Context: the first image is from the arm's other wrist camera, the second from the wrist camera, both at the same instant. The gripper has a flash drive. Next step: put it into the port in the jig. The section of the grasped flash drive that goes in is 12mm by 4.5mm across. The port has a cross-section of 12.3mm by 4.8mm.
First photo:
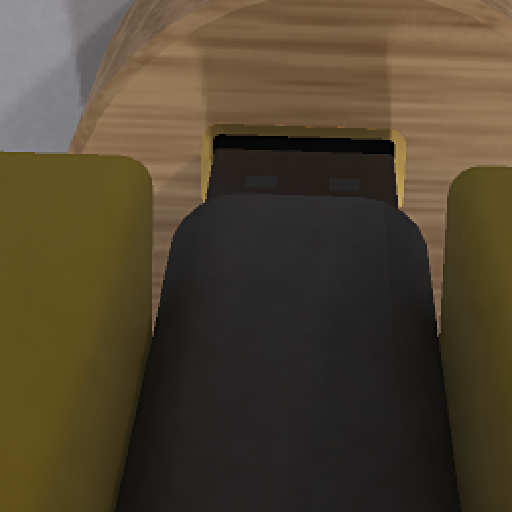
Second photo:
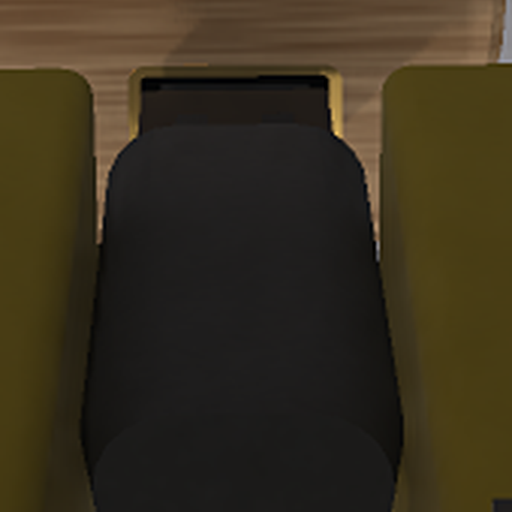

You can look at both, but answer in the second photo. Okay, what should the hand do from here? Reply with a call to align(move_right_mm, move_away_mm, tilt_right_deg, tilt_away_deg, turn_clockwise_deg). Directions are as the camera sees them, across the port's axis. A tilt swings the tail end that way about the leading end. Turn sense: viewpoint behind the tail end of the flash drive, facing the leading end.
align(0.0, 0.0, 0, 0, 0)
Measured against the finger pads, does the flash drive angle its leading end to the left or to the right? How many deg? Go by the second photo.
0°
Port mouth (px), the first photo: (303, 169)
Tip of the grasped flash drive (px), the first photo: (303, 180)
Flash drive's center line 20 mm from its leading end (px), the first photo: (297, 321)
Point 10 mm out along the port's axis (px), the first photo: (301, 231)
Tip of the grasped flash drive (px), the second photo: (234, 122)
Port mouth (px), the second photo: (235, 111)
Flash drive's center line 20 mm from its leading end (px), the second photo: (237, 242)
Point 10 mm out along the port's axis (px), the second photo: (235, 166)
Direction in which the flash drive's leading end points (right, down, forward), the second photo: [0.04, -0.30, 0.95]
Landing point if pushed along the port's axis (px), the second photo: (234, 111)
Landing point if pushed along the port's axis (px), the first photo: (303, 169)
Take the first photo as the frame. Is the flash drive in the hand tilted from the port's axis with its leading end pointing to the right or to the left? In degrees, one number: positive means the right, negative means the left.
0
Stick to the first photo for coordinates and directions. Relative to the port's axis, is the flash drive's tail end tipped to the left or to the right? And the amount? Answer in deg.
0°
